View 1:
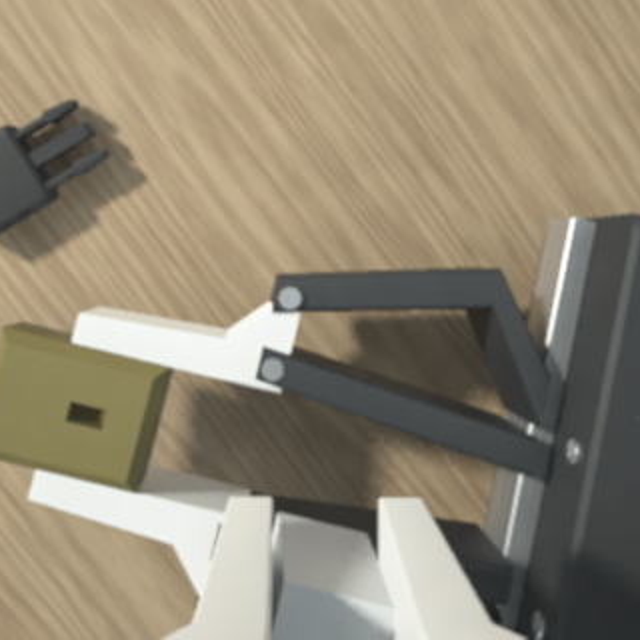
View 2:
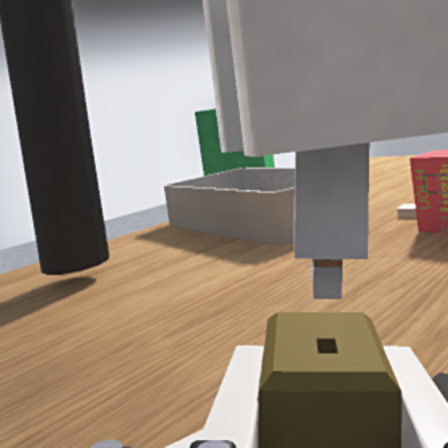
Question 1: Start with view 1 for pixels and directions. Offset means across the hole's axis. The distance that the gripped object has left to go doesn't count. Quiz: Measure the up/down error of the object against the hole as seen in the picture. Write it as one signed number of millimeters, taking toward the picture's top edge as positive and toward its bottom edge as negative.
-14.7 mm
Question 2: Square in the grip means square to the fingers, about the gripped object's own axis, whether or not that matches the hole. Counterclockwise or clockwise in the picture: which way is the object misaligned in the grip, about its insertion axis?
clockwise
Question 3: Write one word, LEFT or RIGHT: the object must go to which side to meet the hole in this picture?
LEFT
